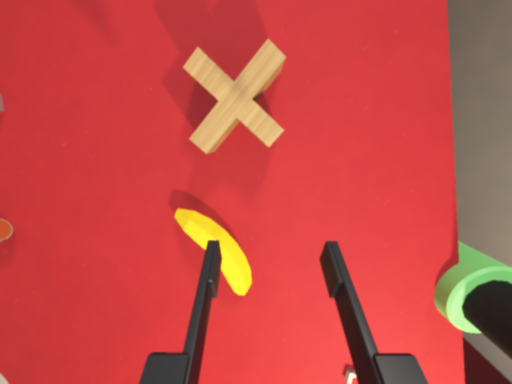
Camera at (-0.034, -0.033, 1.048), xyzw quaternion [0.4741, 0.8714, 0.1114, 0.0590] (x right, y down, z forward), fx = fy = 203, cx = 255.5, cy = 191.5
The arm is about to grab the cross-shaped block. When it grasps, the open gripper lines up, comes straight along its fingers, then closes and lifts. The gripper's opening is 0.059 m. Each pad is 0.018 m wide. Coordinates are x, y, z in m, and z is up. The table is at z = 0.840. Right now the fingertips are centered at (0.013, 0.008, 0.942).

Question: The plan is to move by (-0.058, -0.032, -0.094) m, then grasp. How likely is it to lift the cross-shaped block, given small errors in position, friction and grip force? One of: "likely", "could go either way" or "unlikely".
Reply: unlikely

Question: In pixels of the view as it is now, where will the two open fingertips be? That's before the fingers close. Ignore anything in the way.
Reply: (238, 135) and (300, 135)
